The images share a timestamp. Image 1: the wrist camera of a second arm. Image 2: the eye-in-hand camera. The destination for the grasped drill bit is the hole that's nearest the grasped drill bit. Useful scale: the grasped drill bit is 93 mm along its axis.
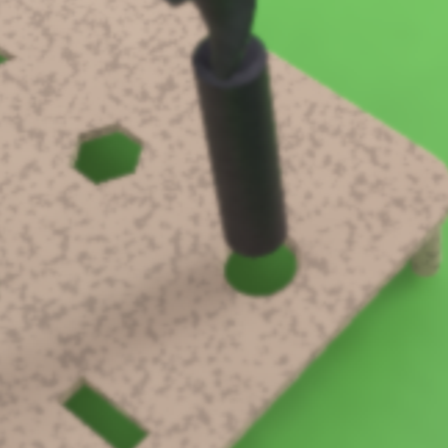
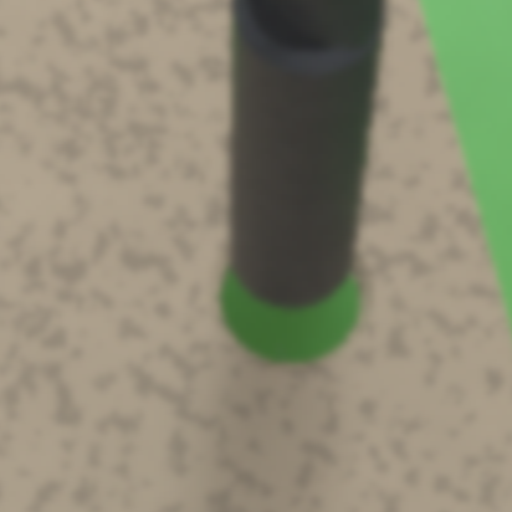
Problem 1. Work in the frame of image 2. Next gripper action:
It's lined up and straight, so guide it straight in.
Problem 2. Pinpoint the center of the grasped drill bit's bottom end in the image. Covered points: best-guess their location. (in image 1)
(256,233)
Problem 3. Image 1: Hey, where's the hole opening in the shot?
(259,262)
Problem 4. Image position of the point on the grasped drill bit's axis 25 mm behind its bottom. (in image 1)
(240,132)
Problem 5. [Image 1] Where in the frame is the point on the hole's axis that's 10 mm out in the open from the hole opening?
(254,225)
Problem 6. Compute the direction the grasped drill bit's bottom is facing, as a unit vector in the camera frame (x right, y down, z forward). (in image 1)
[0.05, 0.59, 0.81]
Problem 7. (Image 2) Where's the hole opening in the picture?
(290,293)
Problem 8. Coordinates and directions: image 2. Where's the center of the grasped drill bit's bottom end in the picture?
(291,255)
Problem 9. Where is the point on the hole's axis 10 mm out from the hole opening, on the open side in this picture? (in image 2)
(294,244)
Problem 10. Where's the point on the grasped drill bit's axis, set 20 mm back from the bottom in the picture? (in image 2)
(299,145)
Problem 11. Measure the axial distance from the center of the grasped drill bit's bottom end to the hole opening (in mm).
7.4
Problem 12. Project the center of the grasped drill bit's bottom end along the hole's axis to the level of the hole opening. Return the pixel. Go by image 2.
(288,290)
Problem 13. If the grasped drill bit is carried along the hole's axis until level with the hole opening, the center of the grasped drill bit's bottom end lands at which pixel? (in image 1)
(260,260)
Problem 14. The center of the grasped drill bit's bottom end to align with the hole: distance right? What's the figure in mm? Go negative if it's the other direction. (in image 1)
-0.1
